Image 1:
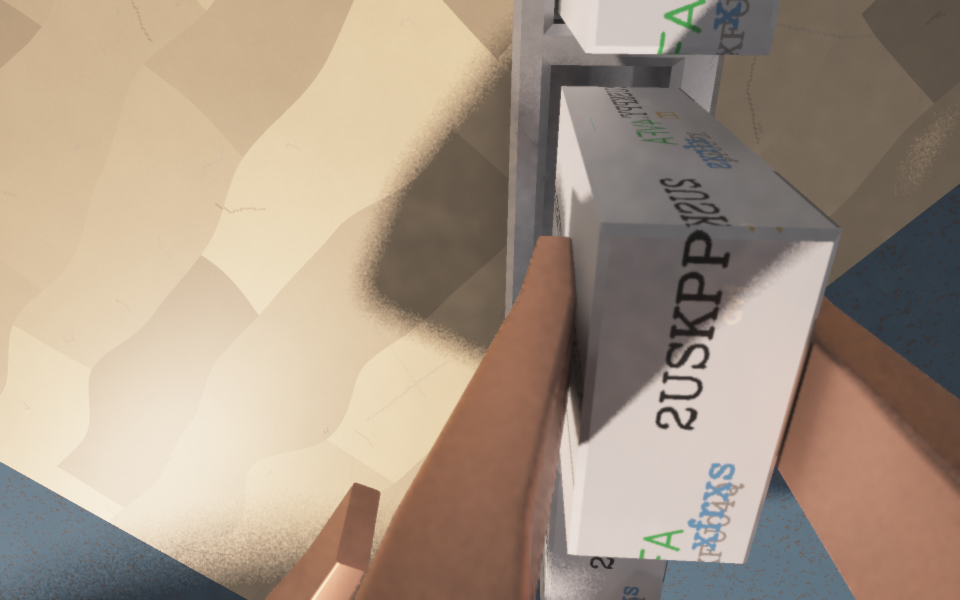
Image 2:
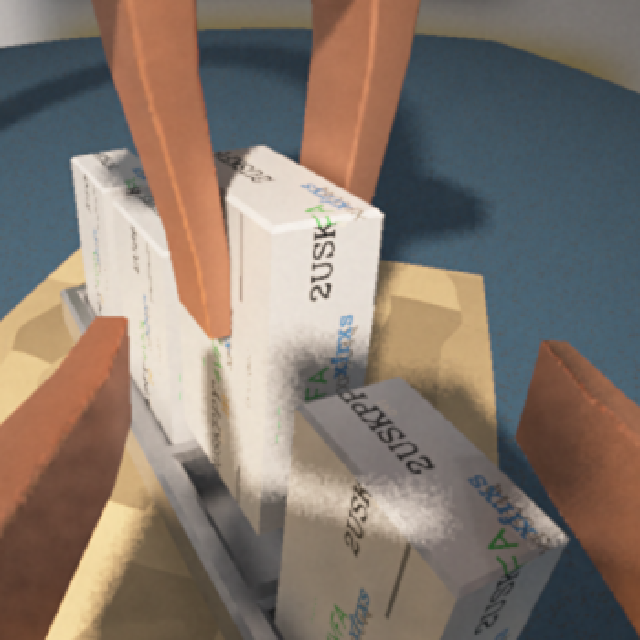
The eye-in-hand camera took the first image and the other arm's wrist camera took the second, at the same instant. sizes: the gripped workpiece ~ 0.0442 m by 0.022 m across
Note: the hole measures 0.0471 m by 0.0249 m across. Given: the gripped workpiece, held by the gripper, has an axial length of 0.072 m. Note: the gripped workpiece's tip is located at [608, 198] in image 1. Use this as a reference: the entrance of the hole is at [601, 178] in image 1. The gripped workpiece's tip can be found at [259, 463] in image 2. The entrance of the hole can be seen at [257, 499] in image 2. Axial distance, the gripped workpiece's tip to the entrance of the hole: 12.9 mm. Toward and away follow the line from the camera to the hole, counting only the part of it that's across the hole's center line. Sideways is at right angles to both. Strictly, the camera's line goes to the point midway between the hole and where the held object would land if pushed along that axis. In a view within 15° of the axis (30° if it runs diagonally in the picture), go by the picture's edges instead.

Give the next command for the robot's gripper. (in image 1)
It's lined up and straight, so slide it straight in.
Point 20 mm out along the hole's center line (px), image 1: [612, 209]
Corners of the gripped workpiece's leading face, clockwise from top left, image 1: [566, 90], [673, 92], [645, 291], [553, 289]
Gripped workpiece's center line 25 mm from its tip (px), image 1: [625, 247]
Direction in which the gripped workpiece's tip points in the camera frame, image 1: [0.06, -0.47, 0.88]
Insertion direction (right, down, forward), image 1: [0.06, -0.46, 0.88]
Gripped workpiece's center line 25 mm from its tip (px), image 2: [262, 380]
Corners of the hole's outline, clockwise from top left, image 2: [179, 457], [260, 434], [344, 546], [252, 580]
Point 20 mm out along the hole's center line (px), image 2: [259, 440]
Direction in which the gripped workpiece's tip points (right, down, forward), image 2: [0.05, 0.81, 0.59]
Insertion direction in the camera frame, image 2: [0.05, 0.81, 0.58]
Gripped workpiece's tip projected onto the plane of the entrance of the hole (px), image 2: [257, 500]
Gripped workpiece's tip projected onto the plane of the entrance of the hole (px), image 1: [601, 179]
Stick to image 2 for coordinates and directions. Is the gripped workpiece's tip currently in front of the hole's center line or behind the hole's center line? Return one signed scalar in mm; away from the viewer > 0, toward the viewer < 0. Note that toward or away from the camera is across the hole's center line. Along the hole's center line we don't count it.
0
